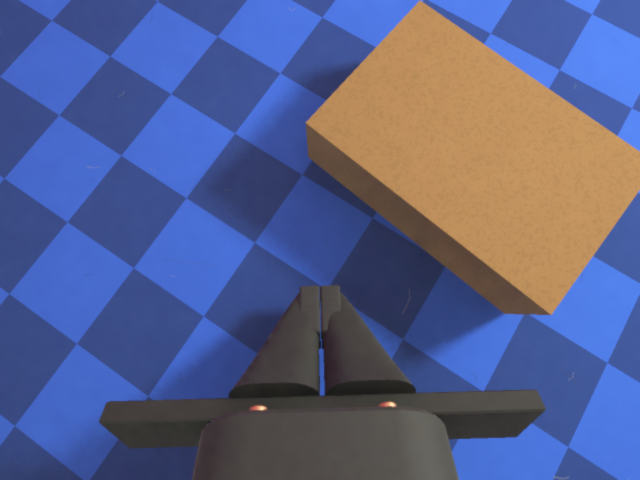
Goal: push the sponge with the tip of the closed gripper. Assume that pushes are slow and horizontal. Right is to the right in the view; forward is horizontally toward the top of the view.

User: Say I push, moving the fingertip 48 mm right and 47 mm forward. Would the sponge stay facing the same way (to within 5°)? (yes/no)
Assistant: yes

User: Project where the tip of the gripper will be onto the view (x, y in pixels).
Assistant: (435, 181)
